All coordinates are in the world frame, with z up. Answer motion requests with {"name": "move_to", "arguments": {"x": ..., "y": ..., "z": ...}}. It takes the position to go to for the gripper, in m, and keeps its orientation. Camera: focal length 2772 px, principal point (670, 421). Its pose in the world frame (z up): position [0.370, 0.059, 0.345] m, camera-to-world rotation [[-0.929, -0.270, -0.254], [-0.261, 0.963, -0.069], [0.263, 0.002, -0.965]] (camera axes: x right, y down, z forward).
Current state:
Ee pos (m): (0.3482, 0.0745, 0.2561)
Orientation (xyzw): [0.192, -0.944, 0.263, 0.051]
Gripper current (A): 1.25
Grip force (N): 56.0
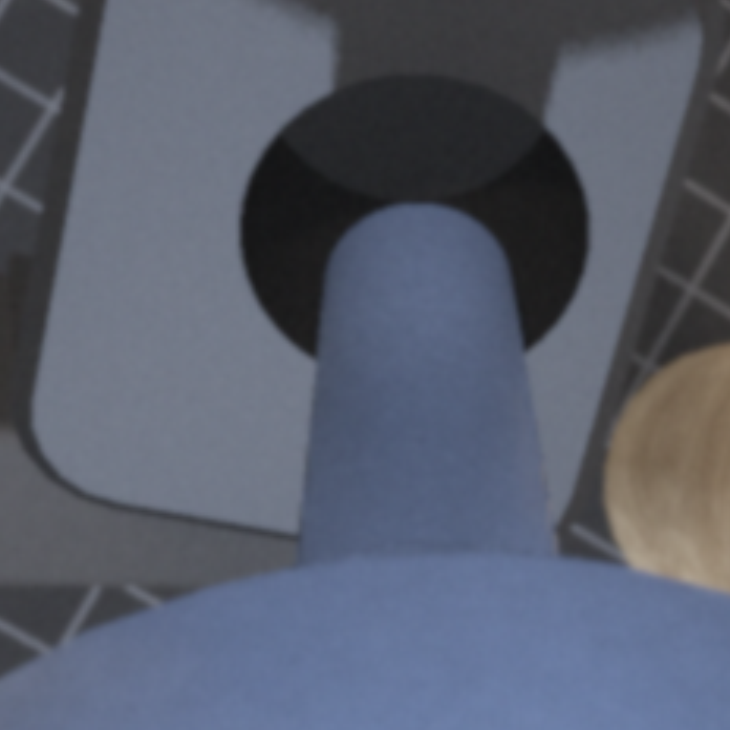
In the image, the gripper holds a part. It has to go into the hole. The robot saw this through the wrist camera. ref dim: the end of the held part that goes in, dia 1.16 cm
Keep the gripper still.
{"name": "move_to", "arguments": {"x": 0.3482, "y": 0.0745, "z": 0.2561}}

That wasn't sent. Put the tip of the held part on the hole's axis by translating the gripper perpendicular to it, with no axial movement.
{"name": "move_to", "arguments": {"x": 0.3489, "y": 0.0730, "z": 0.2570}}
